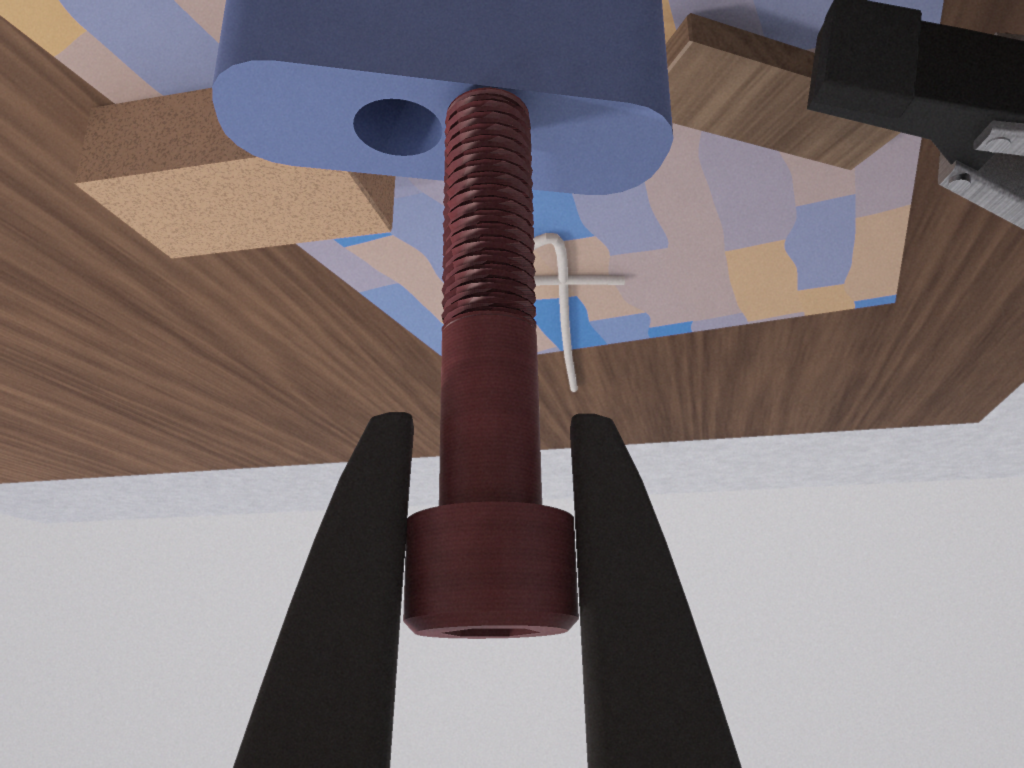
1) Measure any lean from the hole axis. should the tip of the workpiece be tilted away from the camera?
no

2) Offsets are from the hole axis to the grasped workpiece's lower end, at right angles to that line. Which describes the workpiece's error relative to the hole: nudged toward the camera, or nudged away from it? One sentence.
It's nudged toward the camera.

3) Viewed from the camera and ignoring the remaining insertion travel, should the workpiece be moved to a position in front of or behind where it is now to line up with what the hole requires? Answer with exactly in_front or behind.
behind

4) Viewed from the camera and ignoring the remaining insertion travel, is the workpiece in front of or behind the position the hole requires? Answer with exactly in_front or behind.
in_front

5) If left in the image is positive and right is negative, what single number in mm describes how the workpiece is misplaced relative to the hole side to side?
-16.8 mm

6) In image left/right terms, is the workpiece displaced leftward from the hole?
No
